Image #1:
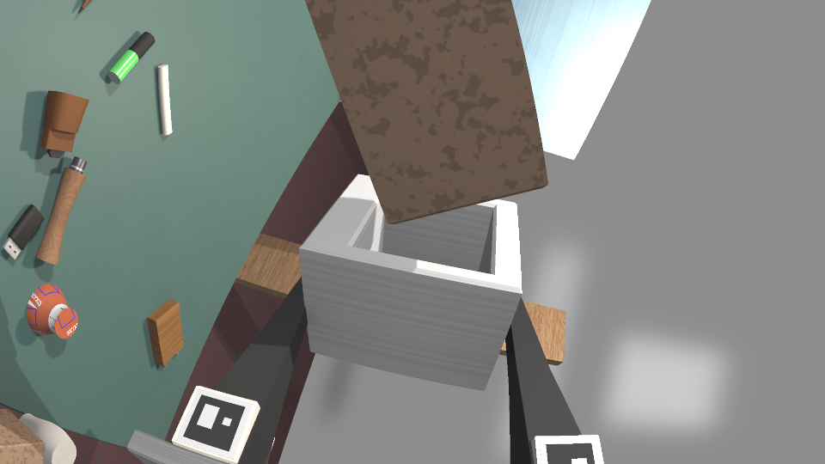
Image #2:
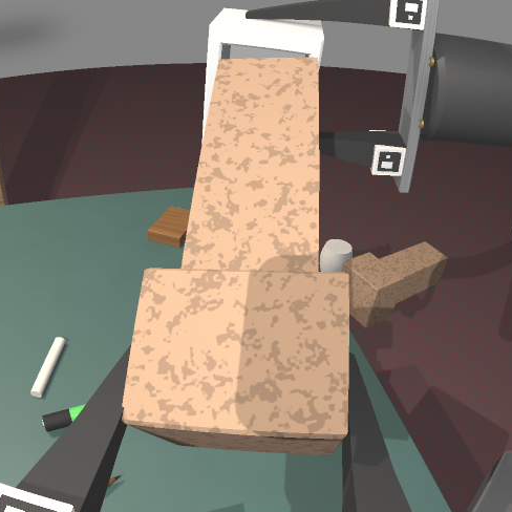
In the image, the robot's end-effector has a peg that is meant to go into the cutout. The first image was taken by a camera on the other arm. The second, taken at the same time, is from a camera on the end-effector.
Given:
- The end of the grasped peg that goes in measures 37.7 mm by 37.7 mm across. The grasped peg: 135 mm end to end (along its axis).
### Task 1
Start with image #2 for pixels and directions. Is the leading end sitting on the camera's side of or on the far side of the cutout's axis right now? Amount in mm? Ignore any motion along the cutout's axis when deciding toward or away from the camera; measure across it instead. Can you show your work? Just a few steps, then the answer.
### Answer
Image #2: leading end at [271, 91], cutout at [260, 89]
Image #1: leading end at [462, 175], cutout at [431, 222]
Let g be the gap along the axis, d the offset away from image #2's camera, and s the offset to the right in image #2
s ≈ 4.9 mm
In image #2 it looks -0.2 mm out along the axis: 0.34 g + 0.94 d - 0.03 s = -0.2
In image #1 it looks 13.6 mm out along the axis: 0.86 g + 0.08 d - 0.51 s = 13.6
Solving: g = 19.4 mm, d = -7.1 mm
Answer: Camera's side, 7.1 mm
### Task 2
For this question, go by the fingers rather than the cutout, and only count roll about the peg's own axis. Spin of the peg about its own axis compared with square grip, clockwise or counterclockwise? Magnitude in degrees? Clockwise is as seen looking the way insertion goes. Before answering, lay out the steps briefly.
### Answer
Across its leading end, its midline runs from [229, 92] to [315, 91]
Square in the fingers, that would run from [228, 87] to [314, 96]
So it's rolled about 9° counterclockwise
Answer: Counterclockwise, 9°
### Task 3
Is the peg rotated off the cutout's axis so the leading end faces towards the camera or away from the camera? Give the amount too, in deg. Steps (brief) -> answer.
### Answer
If it were straight, the peg would be seen about 20° from end-on
It's seen about 42° from end-on
Its rear end leans 42 - 20 = 22° away from the camera, so its leading end points towards the camera
Answer: Towards, 22°
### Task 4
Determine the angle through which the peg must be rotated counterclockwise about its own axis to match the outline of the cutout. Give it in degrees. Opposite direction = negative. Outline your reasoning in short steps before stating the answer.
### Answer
Across its leading end, its midline runs from [229, 92] to [315, 91]
Matched to the cutout, that would run from [228, 87] to [314, 96]
So it's rolled about 10° counterclockwise
Answer: -10
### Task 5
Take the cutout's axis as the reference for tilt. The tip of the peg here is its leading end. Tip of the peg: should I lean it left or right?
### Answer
Right.
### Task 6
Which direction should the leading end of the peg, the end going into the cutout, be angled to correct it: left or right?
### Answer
right
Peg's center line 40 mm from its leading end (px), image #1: [419, 28]
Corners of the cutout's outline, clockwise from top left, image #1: [387, 185], [494, 205], [491, 271], [351, 244]
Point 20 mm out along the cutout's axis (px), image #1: [440, 161]
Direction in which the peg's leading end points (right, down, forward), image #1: [0.29, 0.82, 0.49]
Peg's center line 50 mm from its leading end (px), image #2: [263, 188]
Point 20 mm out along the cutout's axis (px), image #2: [256, 105]
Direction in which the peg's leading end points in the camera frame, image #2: [0.07, -0.91, 0.42]
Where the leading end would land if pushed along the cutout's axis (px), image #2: [274, 77]
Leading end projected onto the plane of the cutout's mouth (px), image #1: [451, 235]
